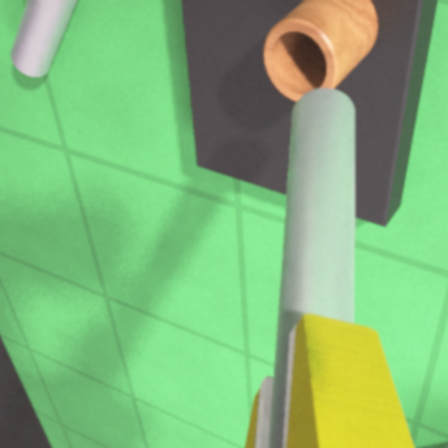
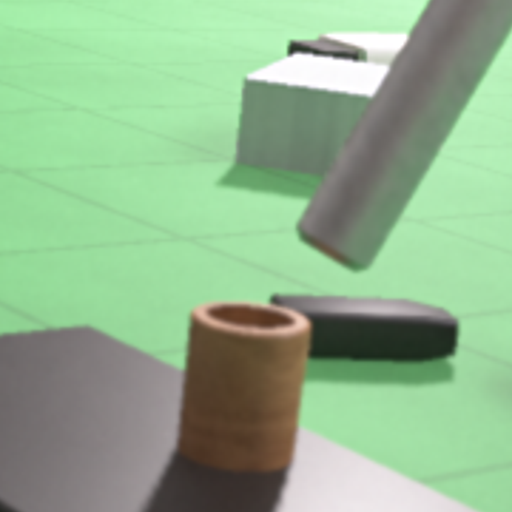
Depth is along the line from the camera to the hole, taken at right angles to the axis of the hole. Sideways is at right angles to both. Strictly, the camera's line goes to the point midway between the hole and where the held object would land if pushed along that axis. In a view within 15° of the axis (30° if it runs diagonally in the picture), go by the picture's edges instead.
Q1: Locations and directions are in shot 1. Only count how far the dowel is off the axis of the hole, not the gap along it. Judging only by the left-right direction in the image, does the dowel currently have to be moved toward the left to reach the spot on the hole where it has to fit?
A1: Yes

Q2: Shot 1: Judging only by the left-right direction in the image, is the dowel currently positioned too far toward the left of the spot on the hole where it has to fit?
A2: No

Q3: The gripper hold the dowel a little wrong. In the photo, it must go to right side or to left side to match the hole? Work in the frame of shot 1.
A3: Left side

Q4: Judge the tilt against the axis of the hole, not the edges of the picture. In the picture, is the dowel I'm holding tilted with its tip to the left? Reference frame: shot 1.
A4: Yes
